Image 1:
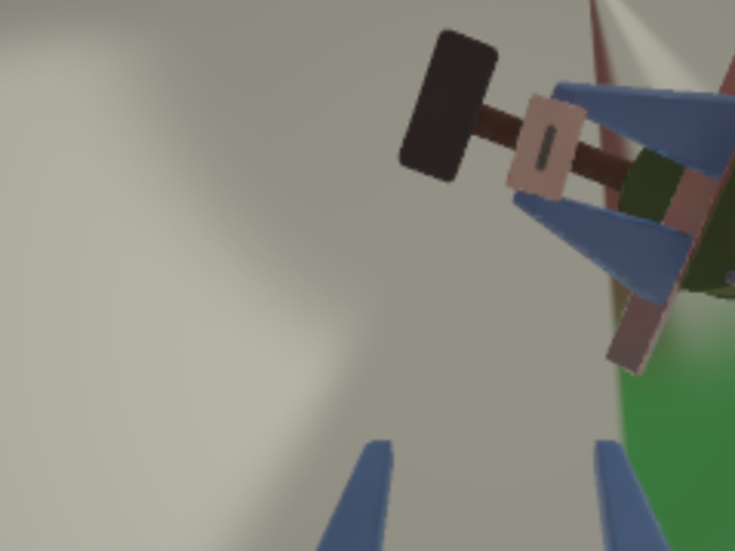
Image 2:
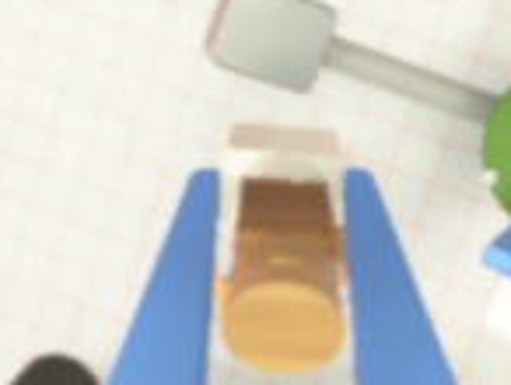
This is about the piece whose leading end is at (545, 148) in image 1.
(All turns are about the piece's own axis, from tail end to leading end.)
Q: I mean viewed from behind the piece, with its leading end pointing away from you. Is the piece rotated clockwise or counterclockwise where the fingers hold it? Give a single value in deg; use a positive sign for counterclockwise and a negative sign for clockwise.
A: -4.6
